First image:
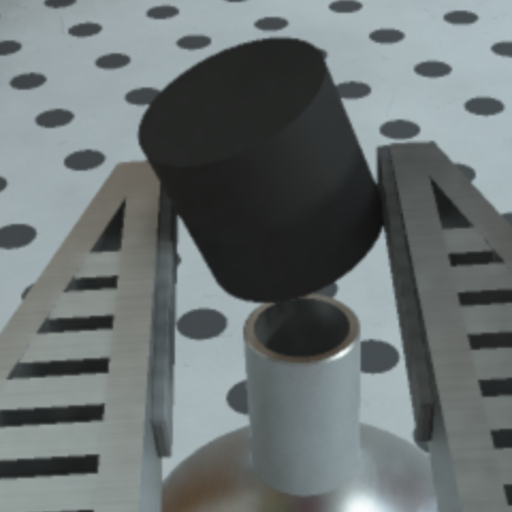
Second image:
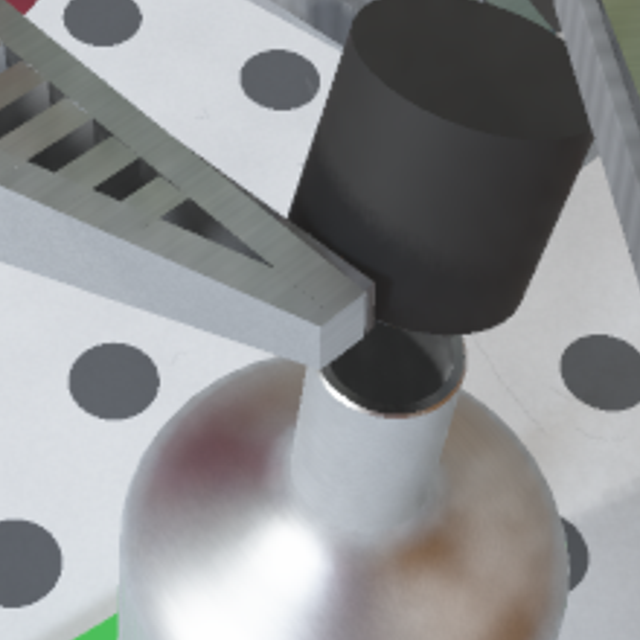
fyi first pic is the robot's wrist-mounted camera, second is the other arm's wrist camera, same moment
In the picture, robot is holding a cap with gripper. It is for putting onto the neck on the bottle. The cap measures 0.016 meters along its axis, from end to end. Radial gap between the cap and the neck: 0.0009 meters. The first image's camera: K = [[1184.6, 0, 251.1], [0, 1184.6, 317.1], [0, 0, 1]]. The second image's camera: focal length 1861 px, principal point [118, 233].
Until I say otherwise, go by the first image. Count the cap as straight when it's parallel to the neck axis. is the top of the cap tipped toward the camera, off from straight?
yes

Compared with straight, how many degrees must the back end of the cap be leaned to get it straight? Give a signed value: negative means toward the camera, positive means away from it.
+5.4°

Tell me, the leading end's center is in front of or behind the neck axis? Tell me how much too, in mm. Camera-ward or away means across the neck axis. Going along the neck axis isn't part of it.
in front, 0.7 mm

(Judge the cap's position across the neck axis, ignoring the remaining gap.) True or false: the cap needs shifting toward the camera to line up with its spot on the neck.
False

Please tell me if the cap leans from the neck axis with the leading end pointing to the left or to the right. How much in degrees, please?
right, 19.4°

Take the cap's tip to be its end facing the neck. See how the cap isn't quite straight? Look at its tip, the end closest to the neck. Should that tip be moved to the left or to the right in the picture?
Left
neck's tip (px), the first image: [301, 326]
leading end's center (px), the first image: [297, 238]
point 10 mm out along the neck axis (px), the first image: [299, 240]
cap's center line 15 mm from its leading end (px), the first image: [233, 106]
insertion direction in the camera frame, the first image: [0.05, 0.79, 0.61]
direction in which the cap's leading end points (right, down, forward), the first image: [0.38, 0.68, 0.63]
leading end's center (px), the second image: [403, 256]
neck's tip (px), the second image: [389, 350]
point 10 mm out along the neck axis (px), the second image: [408, 269]
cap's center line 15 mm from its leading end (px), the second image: [475, 73]
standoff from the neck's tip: 10.7 mm
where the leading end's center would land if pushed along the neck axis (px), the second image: [384, 342]
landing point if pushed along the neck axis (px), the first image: [300, 331]

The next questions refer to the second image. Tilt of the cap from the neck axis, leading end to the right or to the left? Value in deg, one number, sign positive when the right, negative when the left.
-6.7

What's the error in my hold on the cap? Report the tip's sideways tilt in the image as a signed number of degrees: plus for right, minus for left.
-6.7°

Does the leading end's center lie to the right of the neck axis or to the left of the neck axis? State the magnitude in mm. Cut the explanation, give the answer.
left, 0.5 mm
